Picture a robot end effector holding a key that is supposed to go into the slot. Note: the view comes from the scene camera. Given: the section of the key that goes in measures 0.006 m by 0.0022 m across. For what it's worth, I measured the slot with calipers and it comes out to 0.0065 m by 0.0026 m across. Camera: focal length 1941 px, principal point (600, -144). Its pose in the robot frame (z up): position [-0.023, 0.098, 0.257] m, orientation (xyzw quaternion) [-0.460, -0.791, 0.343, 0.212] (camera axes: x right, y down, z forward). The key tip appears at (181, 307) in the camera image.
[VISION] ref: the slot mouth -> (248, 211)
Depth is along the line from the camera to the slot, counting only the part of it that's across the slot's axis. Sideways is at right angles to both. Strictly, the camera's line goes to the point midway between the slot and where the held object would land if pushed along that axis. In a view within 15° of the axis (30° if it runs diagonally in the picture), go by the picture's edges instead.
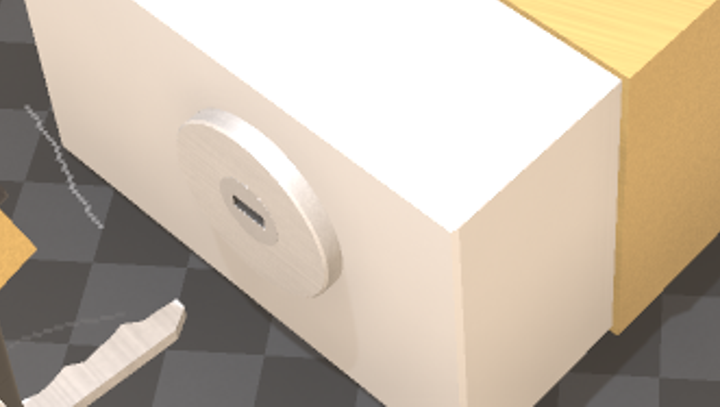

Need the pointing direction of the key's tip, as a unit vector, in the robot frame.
[-0.96, 0.27, 0.01]
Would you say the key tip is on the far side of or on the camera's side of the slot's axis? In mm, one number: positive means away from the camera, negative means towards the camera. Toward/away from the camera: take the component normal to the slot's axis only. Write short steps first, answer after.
Tip at (181, 307), slot at (248, 211)
Gap along the axis ≈ 16.9 mm
Pushed straight in, it lands at (273, 230)
Its miss has a component of 7.1 px towards the camera
Scale that way ≈ 2.61 px/mm
Offset = 7.1 / 2.61 = 2.7 mm
Final answer: -2.7
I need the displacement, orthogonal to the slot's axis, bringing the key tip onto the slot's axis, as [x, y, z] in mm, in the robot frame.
[-1.0, -5.0, 0.0]
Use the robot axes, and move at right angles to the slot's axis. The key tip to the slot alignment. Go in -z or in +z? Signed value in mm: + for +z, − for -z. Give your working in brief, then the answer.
Move down in the image ≈ -4.3 mm, along [0.16, 0.83, -0.53]
Move away from the camera ≈ 2.7 mm, along [-0.10, -0.52, -0.85]
z: -4.3 × -0.53 + 2.7 × -0.85 = 0.0 mm
Final answer: 0.0
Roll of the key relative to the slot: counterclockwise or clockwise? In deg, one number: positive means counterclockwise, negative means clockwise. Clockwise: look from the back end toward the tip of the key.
0
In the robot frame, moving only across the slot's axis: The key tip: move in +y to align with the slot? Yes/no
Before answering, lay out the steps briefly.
Move down in the image ≈ -4.3 mm, along [0.16, 0.83, -0.53]
Move away from the camera ≈ 2.7 mm, along [-0.10, -0.52, -0.85]
y: -4.3 × 0.83 + 2.7 × -0.52 = -5.0 mm
Final answer: no
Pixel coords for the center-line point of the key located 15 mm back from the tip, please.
(87, 376)
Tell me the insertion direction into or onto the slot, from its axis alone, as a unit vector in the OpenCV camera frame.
[0.64, -0.51, 0.58]
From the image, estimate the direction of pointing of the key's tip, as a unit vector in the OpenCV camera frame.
[0.70, -0.47, 0.53]
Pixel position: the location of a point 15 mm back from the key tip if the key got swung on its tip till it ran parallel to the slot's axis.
(93, 381)
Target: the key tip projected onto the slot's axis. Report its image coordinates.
(156, 287)
